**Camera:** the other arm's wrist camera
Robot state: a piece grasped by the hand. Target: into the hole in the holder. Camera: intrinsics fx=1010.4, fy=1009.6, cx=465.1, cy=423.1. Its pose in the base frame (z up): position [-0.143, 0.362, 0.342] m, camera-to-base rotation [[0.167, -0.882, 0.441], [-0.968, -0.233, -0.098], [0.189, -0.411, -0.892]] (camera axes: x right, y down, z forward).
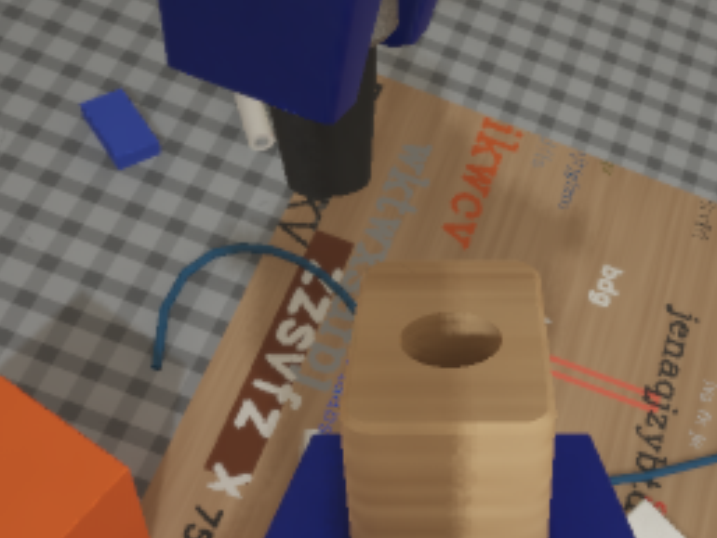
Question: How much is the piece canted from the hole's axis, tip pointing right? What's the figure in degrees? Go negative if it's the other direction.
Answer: 0
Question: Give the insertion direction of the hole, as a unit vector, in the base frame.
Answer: [-0.43, -0.24, -0.87]
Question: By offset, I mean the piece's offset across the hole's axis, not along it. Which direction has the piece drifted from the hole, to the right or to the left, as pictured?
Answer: It has drifted to the left.
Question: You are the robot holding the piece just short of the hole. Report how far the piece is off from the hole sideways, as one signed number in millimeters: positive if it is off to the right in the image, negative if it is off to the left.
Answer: -12.1 mm
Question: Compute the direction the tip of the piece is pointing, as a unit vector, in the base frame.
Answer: [-0.43, -0.24, -0.87]
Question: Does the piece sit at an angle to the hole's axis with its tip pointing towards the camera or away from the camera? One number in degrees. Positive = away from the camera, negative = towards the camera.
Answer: 0
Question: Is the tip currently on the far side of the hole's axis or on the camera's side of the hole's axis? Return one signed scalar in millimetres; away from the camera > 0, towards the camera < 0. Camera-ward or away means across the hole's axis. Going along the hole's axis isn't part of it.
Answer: 4.6
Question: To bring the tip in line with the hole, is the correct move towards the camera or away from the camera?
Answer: towards
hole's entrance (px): (450, 338)
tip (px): (329, 179)
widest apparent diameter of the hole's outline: 102 px
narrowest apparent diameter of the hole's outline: 56 px
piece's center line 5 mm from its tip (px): (324, 132)
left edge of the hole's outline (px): (399, 341)
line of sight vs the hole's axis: 57 deg
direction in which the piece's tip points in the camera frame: [0.00, 0.79, 0.61]
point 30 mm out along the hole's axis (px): (447, 66)
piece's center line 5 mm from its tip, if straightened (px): (324, 132)
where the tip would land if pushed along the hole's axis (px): (341, 321)
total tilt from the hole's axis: 0 deg
